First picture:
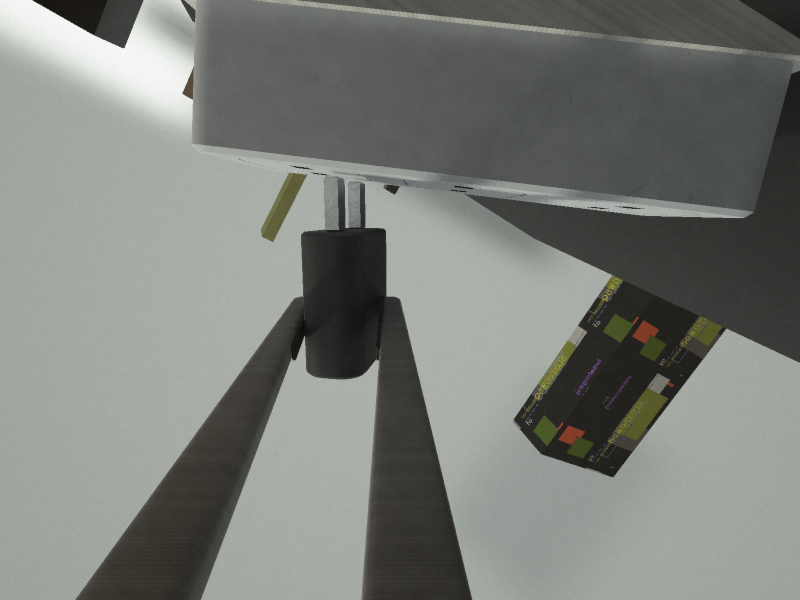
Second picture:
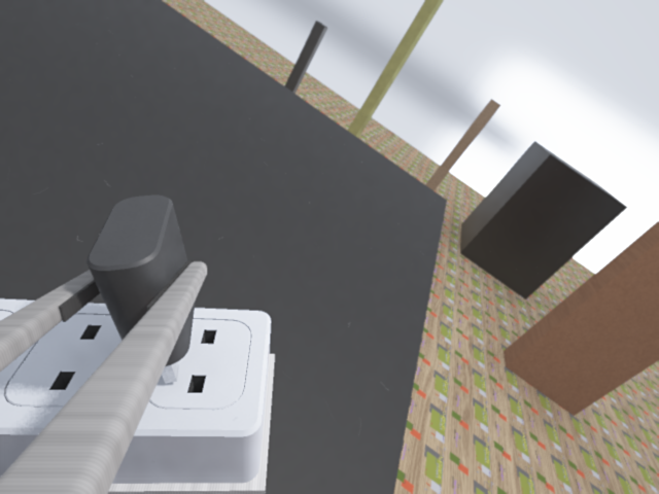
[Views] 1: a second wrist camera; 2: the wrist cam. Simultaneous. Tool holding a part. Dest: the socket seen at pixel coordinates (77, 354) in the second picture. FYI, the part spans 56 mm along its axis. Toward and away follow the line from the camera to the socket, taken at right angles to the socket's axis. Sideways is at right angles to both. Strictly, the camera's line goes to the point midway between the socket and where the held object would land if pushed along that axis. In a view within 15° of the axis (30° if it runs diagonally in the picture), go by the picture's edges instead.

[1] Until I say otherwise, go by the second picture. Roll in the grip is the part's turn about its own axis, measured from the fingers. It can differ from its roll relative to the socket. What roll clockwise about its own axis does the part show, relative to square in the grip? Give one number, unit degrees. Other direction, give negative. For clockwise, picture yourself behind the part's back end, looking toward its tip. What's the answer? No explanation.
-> -11

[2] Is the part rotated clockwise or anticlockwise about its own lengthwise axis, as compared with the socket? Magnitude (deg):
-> anticlockwise, 8°

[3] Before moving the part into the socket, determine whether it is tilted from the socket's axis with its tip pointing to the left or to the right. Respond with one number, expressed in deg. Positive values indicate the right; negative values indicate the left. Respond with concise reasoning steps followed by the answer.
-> Tip at (176, 351)
50 mm back along its center line: (139, 243)
If it were straight, that would be at (159, 243)
The difference has a component of 19.2 px to the left
At about 3.57 px/mm, that's 19.2 / 3.57 = 5.4 mm
Its back end leans asin(5.4 / 50) = 6° that way, so its tip points to the right
Answer: 6

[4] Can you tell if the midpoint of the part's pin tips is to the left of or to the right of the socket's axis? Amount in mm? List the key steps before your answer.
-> Tip at (176, 351), socket at (77, 354)
Gap along the axis ≈ 1.2 mm
Pushed straight in, it lands at (176, 353)
Its miss has a component of 96.3 px to the right
Scale that way ≈ 3.08 px/mm
Offset = 96.3 / 3.08 = 31.3 mm
Answer: right, 31.3 mm
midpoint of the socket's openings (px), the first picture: (460, 189)
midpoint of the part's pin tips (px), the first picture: (346, 179)
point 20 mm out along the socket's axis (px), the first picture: (451, 256)
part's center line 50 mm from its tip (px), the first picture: (349, 339)
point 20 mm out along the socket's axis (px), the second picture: (63, 315)
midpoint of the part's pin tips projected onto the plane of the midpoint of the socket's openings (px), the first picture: (346, 175)

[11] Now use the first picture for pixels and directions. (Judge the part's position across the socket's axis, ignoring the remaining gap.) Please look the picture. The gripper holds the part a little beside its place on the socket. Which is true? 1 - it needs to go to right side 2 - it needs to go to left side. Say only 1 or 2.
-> 1

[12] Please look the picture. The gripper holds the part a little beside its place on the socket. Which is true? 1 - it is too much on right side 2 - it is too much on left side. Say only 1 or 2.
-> 2
